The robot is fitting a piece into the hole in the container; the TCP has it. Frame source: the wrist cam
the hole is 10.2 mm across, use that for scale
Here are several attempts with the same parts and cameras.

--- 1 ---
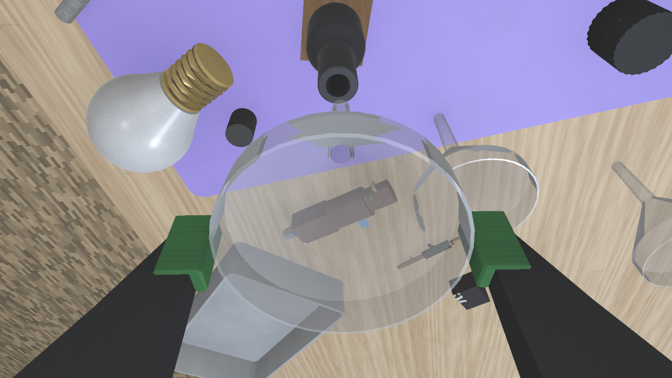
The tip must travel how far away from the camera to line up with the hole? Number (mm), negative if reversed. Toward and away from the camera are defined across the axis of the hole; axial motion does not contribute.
-2

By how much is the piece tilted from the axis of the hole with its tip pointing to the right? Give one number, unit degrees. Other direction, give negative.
+1

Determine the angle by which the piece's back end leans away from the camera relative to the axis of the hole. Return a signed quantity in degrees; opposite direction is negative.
-7

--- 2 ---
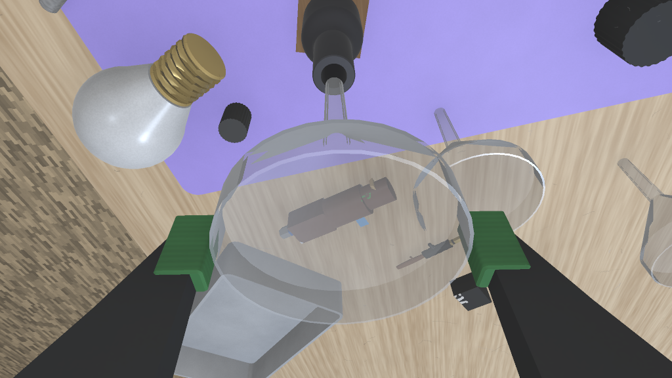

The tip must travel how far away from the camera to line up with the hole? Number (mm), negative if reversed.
0

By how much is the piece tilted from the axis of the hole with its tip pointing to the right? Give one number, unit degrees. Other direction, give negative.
0

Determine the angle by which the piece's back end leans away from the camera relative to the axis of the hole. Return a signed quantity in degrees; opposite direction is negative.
0

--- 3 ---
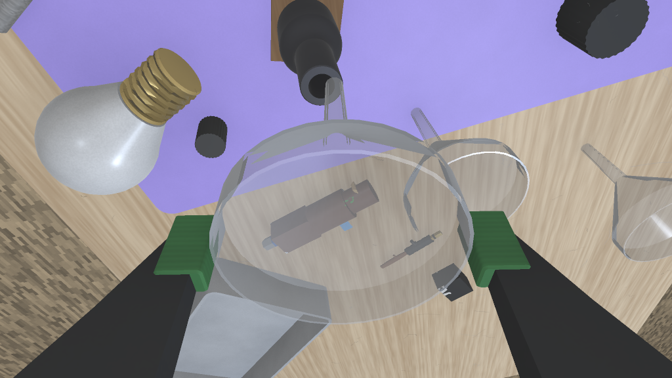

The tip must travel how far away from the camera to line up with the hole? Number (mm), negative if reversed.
+1

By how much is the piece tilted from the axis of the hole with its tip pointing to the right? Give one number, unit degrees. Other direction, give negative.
+7

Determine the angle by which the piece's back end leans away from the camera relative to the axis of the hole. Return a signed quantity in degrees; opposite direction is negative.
-2

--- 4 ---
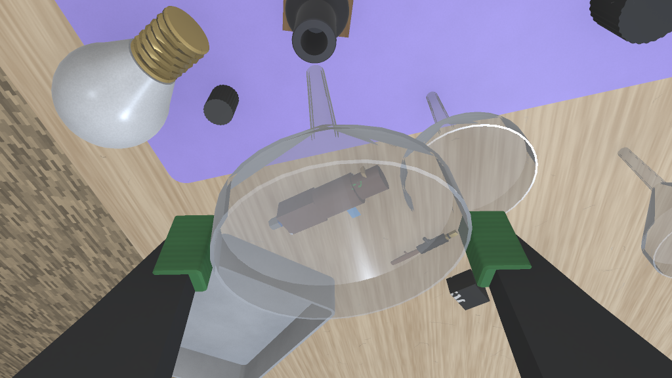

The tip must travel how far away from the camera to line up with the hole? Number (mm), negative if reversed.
-7

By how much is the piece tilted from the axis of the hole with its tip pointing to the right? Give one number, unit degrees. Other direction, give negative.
-7

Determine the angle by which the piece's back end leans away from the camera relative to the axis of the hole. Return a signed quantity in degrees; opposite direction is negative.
+5

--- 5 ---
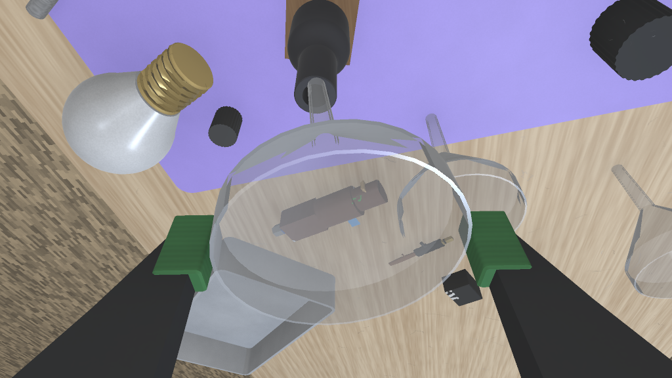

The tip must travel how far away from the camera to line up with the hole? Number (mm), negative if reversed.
+6

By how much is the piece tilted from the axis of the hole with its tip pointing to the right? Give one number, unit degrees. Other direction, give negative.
-6

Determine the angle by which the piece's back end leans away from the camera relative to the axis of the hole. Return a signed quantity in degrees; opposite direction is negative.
-4

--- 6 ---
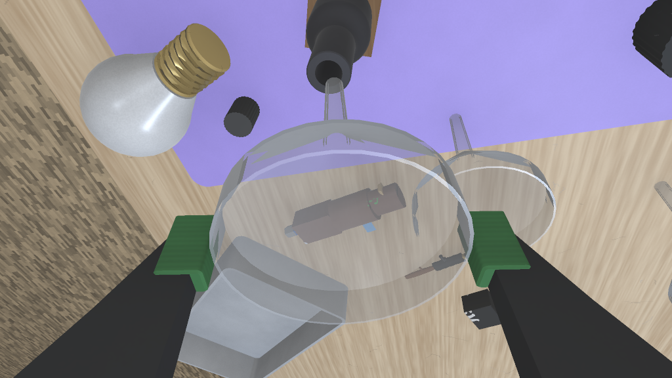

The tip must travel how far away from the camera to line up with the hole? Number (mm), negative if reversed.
-4

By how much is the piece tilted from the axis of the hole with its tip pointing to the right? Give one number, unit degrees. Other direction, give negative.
-6

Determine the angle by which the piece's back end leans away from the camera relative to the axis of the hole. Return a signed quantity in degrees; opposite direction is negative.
-1

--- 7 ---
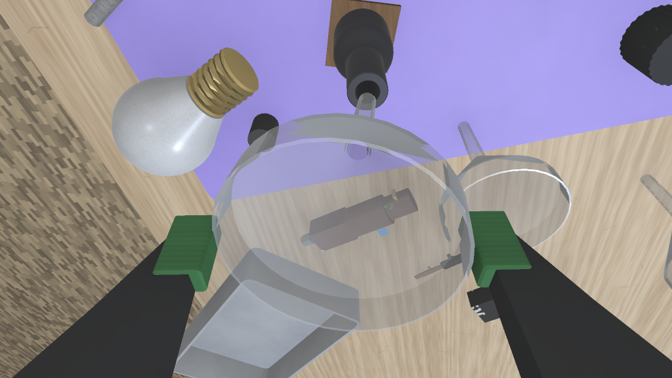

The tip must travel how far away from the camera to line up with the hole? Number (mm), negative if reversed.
+1

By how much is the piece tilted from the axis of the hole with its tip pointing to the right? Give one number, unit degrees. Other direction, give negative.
+7

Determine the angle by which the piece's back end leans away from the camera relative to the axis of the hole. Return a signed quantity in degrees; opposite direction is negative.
-5

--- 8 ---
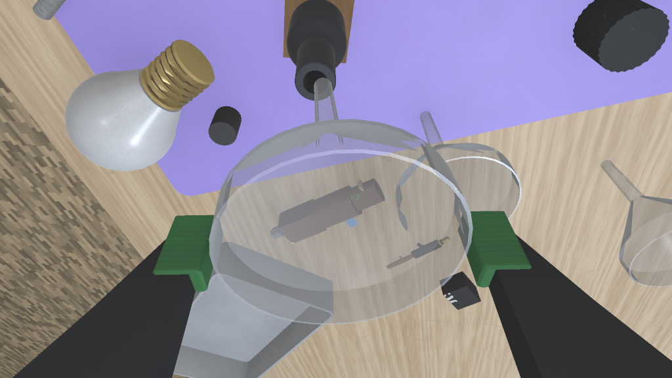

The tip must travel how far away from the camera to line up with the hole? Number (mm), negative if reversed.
+5

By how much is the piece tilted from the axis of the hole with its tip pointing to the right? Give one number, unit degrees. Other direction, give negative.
-3

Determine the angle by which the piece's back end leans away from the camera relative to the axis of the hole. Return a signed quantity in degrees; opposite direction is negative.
0
